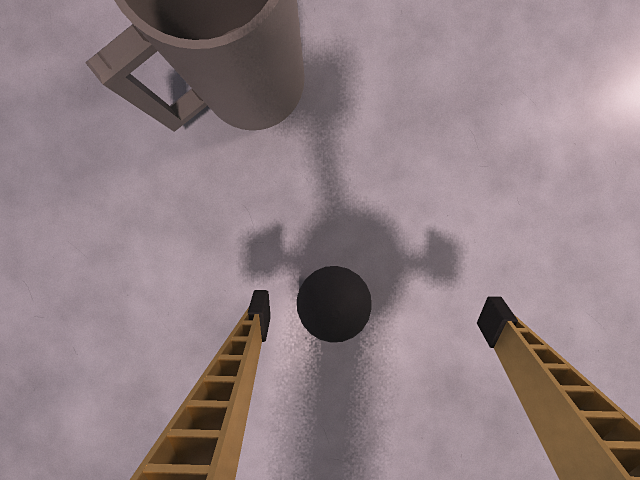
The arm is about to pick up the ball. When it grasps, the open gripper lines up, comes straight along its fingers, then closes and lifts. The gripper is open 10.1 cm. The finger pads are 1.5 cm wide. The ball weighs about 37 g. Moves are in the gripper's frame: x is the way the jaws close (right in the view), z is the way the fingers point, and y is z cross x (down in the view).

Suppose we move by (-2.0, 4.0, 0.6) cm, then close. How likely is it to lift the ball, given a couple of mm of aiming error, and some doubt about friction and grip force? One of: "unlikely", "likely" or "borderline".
unlikely
